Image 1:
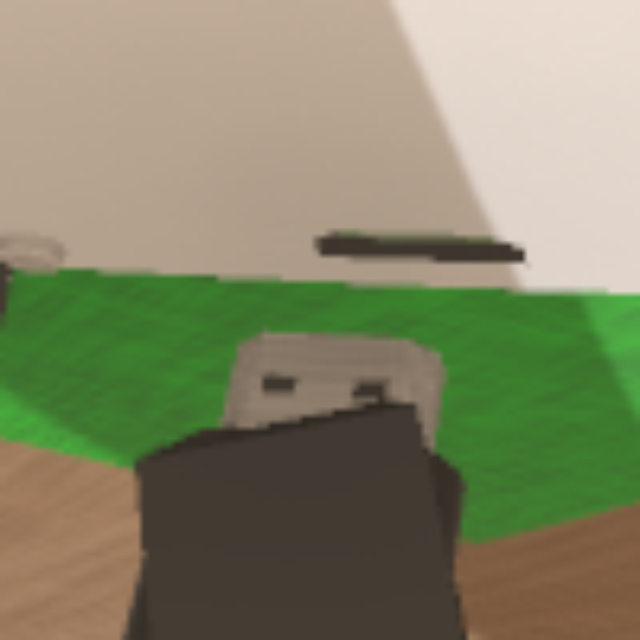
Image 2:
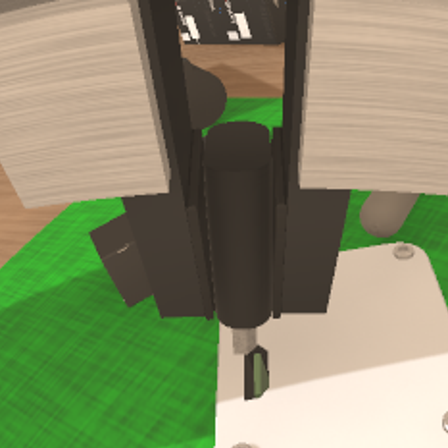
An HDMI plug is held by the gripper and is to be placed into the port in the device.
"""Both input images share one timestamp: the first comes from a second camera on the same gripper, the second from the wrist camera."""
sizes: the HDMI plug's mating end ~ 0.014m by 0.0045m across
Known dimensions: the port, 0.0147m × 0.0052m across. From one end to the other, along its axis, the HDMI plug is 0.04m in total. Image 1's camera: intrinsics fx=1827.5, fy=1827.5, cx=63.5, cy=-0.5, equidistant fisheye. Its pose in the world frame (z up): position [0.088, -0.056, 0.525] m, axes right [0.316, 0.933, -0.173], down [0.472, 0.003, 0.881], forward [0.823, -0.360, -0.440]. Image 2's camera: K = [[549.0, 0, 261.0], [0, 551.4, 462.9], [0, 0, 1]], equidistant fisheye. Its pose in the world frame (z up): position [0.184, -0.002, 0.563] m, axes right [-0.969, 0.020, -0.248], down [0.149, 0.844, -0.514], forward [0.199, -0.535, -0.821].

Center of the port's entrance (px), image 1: [417, 247]
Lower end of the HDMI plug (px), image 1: [340, 350]
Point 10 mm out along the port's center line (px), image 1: [401, 387]
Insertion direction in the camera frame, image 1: [0.17, -0.88, 0.44]
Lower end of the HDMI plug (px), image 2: [245, 330]
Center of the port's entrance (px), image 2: [256, 370]
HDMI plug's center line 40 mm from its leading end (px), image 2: [237, 146]
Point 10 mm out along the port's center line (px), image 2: [243, 337]
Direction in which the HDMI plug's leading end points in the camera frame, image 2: [0.01, 0.53, 0.85]
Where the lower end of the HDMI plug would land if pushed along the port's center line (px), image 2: [255, 355]
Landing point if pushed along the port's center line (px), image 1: [353, 246]
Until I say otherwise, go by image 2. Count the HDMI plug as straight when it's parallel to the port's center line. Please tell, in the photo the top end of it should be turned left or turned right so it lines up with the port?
left
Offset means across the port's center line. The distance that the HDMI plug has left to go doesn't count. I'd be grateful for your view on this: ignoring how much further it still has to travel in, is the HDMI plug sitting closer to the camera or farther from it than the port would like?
farther
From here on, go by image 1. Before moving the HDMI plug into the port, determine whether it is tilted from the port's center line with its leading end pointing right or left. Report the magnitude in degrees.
Right, 3°
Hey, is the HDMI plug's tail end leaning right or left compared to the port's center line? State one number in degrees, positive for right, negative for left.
-3
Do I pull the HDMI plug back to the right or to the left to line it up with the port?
right
